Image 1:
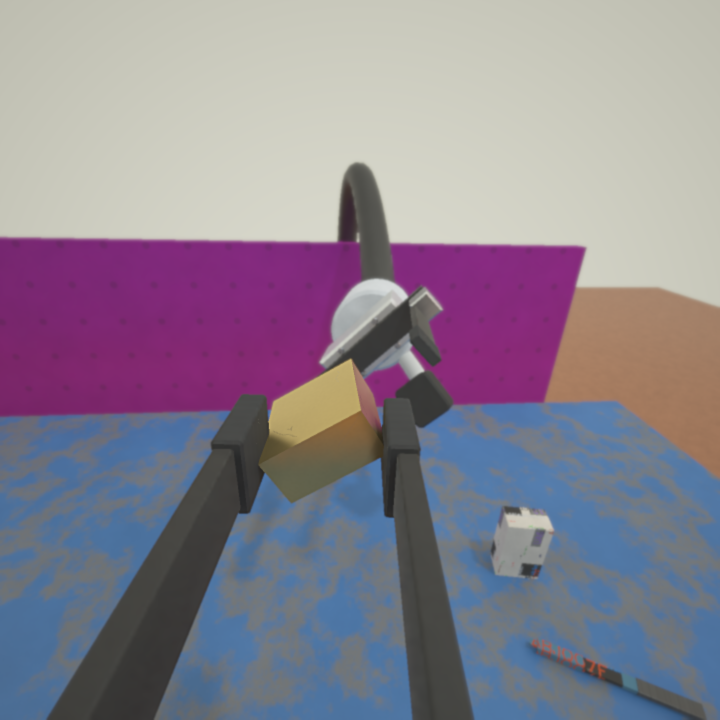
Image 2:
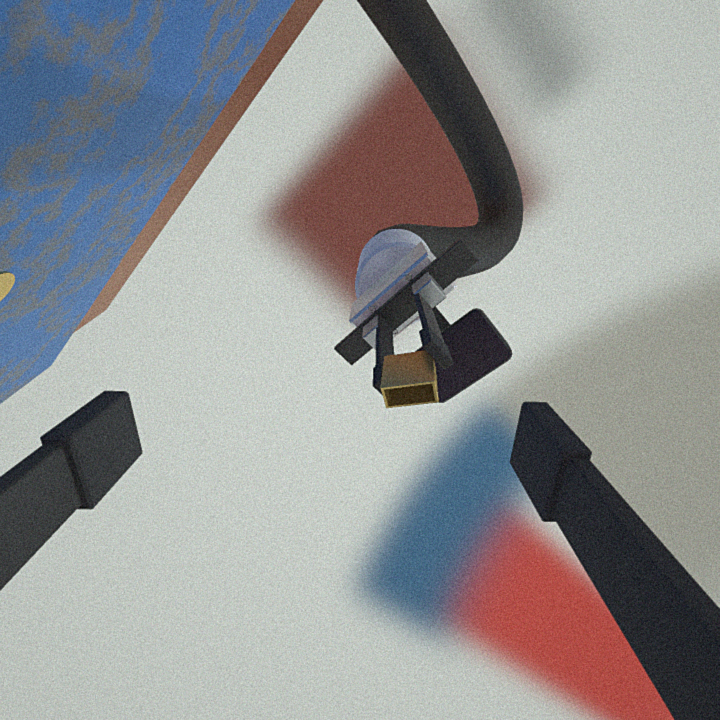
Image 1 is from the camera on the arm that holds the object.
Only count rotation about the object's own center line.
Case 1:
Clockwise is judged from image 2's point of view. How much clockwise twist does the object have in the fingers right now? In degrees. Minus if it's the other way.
30
